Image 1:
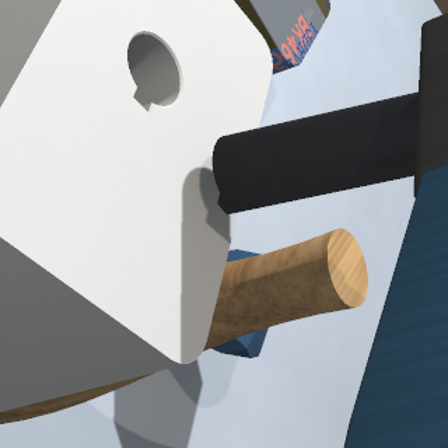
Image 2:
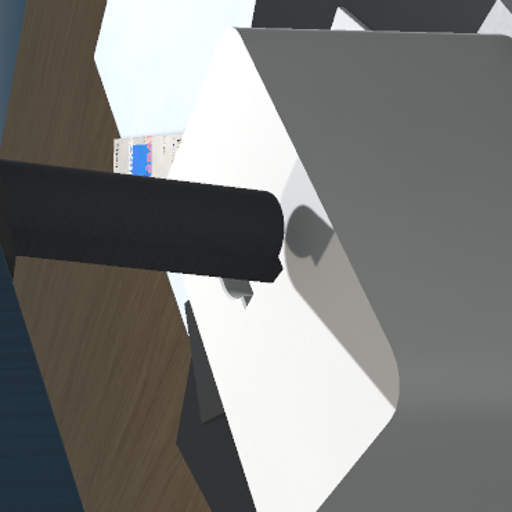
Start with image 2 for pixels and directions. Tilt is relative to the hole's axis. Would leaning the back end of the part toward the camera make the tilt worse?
Yes
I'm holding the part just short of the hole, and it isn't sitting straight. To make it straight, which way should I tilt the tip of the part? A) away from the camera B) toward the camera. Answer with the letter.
B
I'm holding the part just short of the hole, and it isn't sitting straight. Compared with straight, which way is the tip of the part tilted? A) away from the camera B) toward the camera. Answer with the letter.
A
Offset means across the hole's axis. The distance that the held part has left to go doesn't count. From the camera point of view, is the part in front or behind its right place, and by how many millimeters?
In front, 17 mm
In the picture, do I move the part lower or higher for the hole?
Move it lower in the picture.
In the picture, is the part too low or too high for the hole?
It's too high in the picture.
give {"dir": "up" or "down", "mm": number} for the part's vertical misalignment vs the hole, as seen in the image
{"dir": "up", "mm": 4}
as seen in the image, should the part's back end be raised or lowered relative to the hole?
it should be lowered.
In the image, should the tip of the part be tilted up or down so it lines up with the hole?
up
